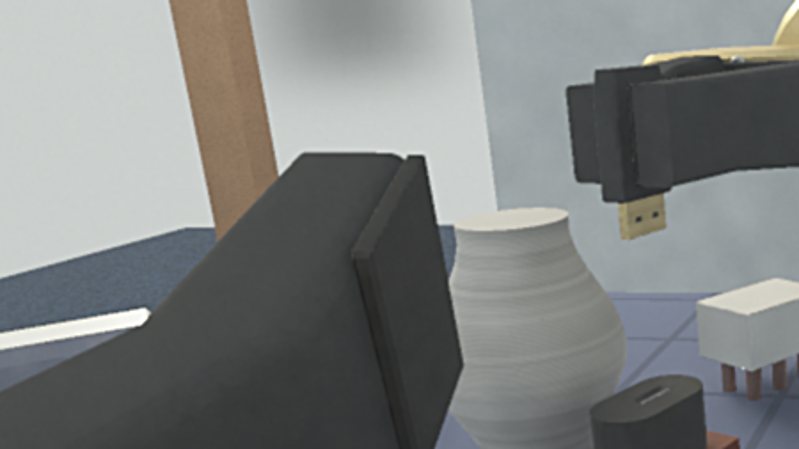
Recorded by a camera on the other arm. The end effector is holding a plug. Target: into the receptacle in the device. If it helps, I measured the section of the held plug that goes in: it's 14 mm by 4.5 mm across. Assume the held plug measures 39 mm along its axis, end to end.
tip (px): (641, 233)
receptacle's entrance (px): (655, 392)
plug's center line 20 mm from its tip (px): (634, 150)
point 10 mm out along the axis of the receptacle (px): (651, 355)
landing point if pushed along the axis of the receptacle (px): (655, 392)
